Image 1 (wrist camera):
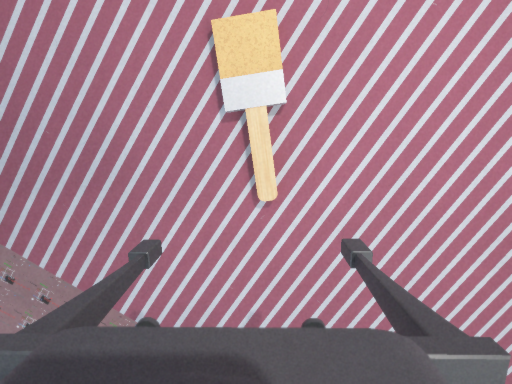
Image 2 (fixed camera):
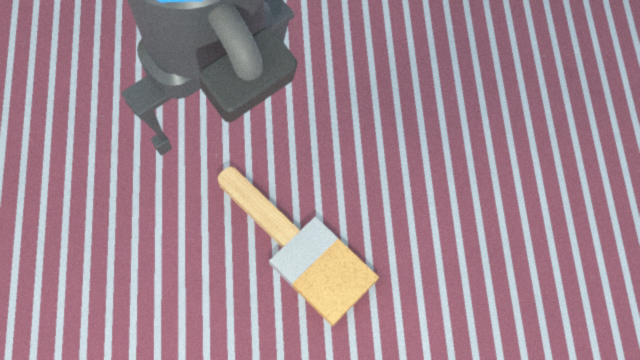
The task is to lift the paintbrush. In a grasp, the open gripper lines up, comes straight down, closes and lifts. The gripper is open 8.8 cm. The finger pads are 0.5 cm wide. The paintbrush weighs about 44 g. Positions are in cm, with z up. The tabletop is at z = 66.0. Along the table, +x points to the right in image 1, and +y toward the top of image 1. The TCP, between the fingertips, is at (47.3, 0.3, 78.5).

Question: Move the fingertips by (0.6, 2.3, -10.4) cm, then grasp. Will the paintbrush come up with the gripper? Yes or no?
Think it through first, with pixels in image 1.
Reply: Open fingertips: (212, 172) and (315, 171)
Their height above the table: 2.1 cm
Way in: clear.
Between the pads: nothing. They close 0.9 cm short of it.
Answer: No
